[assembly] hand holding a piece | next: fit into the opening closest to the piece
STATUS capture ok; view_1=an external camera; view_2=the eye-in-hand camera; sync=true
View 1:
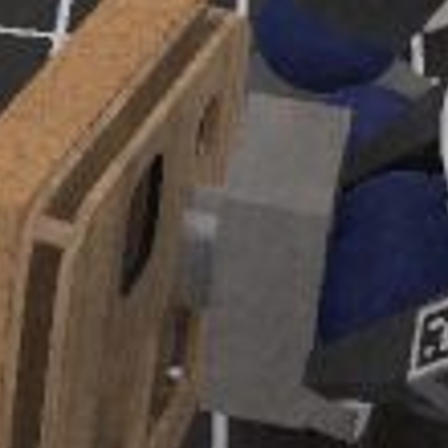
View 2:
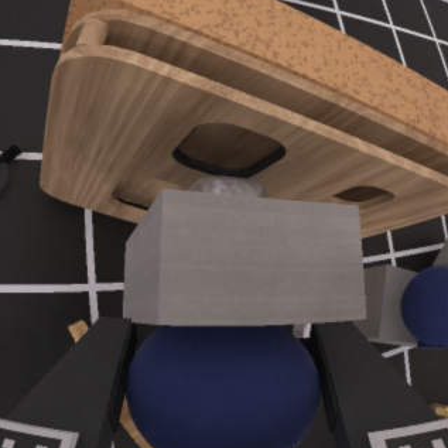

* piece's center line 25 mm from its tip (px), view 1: [299, 263]
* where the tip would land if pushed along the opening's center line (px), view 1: [142, 231]
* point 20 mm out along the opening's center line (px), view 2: [212, 234]
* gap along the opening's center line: 9 mm
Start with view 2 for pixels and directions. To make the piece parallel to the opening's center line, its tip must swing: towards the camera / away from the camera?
away
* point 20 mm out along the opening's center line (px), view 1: [231, 251]
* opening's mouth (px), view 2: [226, 154]
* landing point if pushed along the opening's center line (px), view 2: [227, 158]
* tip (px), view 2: [221, 192]
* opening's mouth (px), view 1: [141, 225]
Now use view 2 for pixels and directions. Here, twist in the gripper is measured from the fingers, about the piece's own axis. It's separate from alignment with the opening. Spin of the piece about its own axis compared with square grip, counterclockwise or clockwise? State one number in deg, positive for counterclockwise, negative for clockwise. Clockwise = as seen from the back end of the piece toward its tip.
-18
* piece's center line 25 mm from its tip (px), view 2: [221, 298]
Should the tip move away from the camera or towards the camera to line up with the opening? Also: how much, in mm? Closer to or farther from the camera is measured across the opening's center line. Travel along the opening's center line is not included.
2 mm towards
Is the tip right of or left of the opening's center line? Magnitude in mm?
0 mm
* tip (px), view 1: [182, 242]
